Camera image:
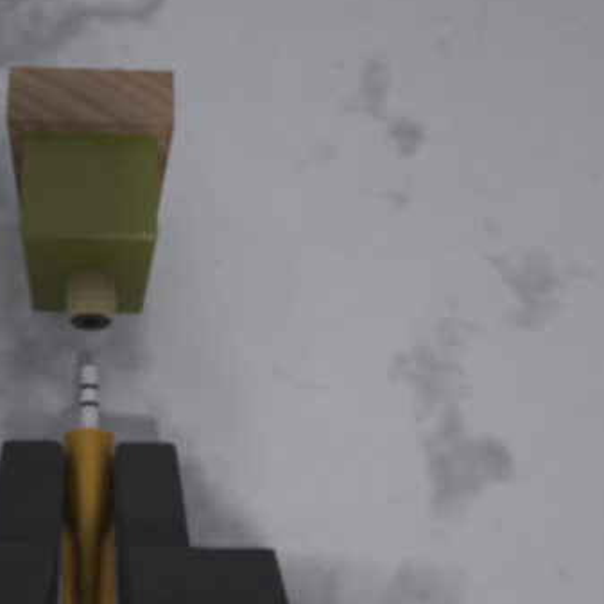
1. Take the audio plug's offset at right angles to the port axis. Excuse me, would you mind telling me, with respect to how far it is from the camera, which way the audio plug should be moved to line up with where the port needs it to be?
Nearer the camera
